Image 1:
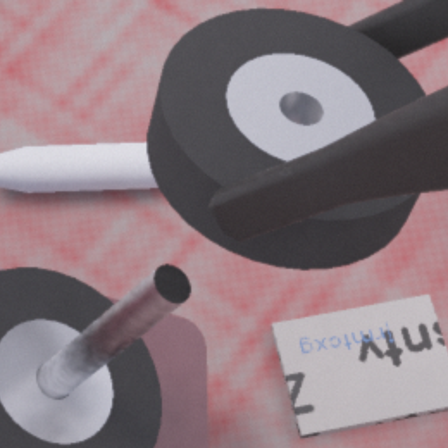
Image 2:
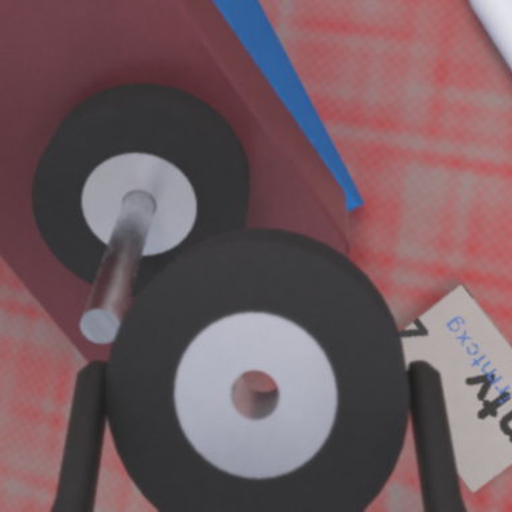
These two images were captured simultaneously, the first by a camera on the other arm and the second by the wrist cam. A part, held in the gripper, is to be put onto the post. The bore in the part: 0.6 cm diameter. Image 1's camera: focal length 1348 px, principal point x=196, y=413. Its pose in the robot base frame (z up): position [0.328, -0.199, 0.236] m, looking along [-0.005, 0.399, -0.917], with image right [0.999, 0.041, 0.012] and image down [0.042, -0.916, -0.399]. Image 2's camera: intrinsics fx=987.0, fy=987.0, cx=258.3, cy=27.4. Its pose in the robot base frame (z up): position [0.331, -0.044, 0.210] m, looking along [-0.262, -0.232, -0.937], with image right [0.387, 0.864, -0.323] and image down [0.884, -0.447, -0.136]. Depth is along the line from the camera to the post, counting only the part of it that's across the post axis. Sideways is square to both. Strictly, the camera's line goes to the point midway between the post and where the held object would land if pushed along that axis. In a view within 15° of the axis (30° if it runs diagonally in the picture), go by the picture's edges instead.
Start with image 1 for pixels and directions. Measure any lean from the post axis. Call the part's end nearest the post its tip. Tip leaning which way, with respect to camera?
Away from the camera.
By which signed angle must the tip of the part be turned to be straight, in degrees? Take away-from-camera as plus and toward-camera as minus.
-7°
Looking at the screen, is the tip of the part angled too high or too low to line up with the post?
Too low
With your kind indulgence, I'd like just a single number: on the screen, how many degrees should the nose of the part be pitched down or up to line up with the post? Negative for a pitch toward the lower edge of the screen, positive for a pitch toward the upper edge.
+21°
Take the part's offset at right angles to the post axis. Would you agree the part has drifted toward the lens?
No
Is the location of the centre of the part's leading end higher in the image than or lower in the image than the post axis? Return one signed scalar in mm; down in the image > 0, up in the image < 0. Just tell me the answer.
-3
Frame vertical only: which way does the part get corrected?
Toward the bottom
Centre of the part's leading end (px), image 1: x=280, y=164
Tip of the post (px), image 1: x=172, y=283
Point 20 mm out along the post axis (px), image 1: x=259, y=212
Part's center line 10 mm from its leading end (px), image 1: x=299, y=112
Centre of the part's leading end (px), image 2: x=263, y=368
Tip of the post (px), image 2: x=100, y=326
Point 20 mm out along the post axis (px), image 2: x=68, y=427
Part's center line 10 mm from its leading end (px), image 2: x=255, y=393
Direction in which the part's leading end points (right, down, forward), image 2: [0.10, 0.05, 0.99]
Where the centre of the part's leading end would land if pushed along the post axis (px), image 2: x=265, y=336
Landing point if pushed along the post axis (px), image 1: x=252, y=188
